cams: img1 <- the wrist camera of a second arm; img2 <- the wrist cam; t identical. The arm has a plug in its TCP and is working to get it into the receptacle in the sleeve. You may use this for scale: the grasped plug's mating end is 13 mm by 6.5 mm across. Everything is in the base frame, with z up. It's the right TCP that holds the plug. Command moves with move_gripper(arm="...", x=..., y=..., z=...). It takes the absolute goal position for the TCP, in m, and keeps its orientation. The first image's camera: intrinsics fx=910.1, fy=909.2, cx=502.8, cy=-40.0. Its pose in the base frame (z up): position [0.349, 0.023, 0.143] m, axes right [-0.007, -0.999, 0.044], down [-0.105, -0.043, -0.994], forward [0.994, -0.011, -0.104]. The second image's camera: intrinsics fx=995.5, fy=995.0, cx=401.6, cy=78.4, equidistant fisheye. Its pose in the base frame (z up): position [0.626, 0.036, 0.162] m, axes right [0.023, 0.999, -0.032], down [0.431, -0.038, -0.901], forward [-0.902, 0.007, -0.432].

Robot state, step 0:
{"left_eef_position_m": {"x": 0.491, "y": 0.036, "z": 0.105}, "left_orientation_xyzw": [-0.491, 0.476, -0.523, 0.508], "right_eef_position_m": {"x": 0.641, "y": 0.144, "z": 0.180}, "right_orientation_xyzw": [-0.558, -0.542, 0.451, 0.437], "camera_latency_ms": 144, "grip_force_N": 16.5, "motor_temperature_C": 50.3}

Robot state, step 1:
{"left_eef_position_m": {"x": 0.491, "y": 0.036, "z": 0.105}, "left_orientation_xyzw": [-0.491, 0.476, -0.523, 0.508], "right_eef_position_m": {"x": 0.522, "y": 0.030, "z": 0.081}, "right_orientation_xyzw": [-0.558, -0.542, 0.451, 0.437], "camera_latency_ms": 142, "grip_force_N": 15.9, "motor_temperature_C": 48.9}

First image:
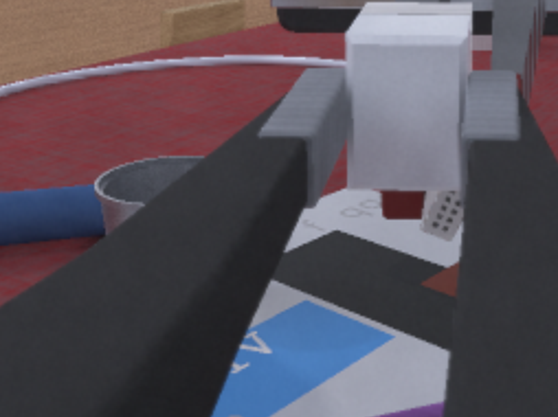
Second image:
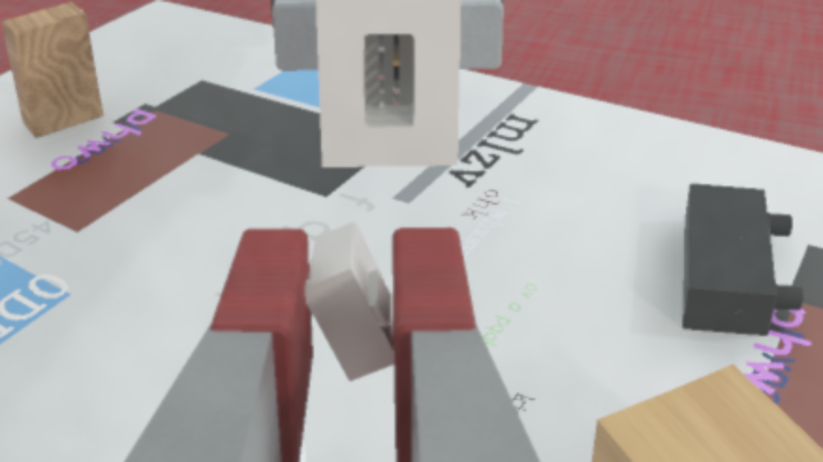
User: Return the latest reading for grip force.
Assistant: 15.9 N
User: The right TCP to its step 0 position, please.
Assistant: move_gripper(arm="right", x=0.641, y=0.144, z=0.180)
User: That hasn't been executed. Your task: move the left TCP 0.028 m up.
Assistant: move_gripper(arm="left", x=0.491, y=0.036, z=0.133)
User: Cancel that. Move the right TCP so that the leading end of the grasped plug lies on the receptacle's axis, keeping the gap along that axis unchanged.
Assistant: move_gripper(arm="right", x=0.520, y=0.036, z=0.108)
